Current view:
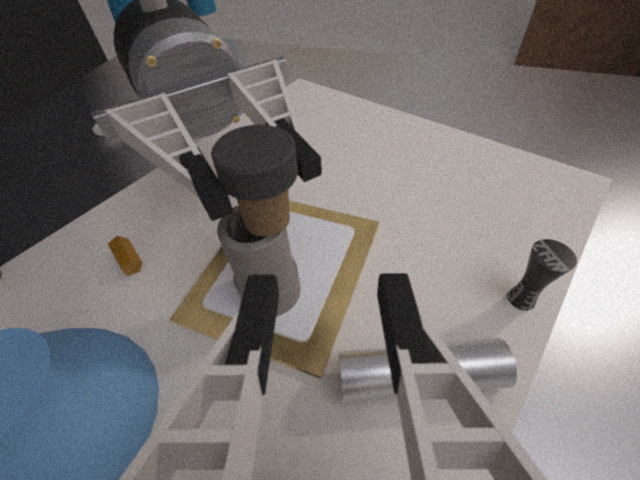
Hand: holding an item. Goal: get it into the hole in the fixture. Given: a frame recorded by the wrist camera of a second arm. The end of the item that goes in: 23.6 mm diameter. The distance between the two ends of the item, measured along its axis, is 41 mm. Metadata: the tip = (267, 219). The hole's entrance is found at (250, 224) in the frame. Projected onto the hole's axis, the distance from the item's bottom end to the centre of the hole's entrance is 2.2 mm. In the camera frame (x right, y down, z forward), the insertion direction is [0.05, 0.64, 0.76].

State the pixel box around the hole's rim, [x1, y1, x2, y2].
[226, 206, 275, 243]
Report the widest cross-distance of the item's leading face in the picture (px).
45
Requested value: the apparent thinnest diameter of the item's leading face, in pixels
32
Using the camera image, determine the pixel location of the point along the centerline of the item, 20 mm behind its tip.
(261, 187)
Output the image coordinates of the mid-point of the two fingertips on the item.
(268, 188)
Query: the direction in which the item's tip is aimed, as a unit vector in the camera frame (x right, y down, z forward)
[0.02, 0.66, 0.75]
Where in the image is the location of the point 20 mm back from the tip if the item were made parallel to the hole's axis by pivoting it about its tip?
(259, 188)
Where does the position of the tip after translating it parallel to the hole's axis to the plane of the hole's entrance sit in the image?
(268, 222)
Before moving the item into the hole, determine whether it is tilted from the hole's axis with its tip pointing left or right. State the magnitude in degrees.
2.0° left
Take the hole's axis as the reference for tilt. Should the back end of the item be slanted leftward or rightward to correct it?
It should be slanted leftward.
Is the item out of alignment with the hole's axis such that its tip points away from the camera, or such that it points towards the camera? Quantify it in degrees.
0.5° towards
